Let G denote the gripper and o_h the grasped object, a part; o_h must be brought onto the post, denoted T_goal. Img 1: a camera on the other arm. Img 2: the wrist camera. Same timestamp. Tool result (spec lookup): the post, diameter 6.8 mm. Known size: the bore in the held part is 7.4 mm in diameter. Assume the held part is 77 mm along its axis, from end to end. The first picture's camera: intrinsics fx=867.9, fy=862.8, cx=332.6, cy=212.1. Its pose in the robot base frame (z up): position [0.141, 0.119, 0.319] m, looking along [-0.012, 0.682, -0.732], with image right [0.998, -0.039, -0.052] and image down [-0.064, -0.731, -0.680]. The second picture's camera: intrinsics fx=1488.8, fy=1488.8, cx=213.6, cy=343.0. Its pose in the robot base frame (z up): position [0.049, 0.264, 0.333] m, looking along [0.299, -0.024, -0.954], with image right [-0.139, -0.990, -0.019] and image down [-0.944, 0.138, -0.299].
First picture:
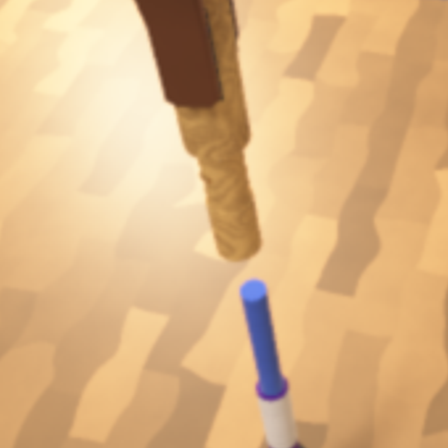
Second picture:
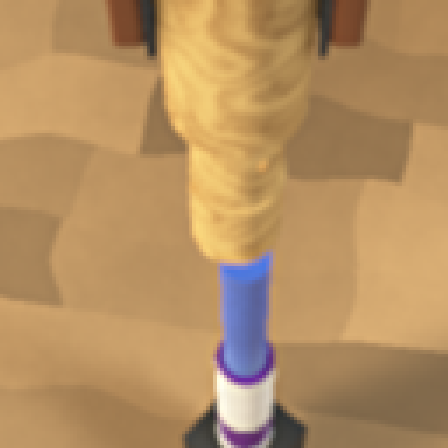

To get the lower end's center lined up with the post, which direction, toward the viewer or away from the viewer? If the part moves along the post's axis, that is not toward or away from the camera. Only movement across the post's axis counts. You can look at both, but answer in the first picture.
toward

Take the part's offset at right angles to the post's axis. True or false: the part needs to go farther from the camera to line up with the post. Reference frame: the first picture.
False

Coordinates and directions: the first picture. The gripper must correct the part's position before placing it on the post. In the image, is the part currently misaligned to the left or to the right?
To the left

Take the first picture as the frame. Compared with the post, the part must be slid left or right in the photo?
Right
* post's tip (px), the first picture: [253, 289]
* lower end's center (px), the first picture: [239, 244]
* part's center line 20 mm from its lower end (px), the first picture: [227, 186]
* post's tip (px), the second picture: [246, 257]
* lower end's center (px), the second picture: [236, 224]
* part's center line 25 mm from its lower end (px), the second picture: [237, 135]
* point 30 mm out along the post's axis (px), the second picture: [246, 163]
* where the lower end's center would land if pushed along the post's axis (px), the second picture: [237, 269]
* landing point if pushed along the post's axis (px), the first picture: [247, 285]

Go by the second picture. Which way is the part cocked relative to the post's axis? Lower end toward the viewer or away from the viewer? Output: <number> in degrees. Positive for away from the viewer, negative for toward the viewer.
0
